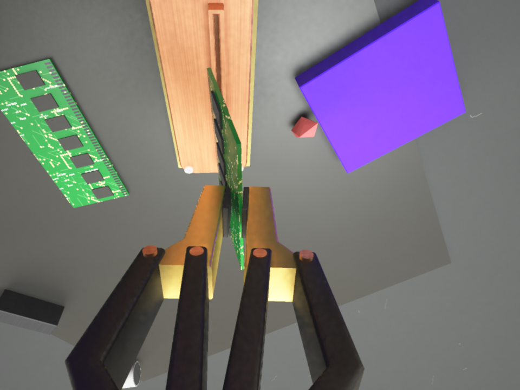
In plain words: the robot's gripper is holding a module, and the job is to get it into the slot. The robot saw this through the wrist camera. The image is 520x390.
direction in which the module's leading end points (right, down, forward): [-0.31, -0.78, 0.55]
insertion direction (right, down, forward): [-0.08, -0.80, 0.59]
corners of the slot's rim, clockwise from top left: (213, 20), (218, 20), (224, 165), (221, 165)
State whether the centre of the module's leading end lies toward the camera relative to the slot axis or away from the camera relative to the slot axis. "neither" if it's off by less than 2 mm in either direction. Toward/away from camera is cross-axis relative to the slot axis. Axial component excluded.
away
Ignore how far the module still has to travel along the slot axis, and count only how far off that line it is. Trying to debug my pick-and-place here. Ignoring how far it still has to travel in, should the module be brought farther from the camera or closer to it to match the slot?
Closer
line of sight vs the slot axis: 40°
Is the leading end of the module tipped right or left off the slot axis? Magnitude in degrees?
13° left
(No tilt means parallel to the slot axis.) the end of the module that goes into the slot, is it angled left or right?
left
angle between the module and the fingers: 31°
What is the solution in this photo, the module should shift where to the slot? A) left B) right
B
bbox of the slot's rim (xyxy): [213, 20, 224, 165]
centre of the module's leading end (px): (217, 153)
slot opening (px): (220, 107)
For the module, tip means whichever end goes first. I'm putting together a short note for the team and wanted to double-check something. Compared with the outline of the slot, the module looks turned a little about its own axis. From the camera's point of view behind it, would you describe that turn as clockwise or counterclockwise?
Counterclockwise
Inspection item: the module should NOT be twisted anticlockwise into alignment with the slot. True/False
True
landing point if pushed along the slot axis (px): (216, 115)
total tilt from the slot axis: 13°
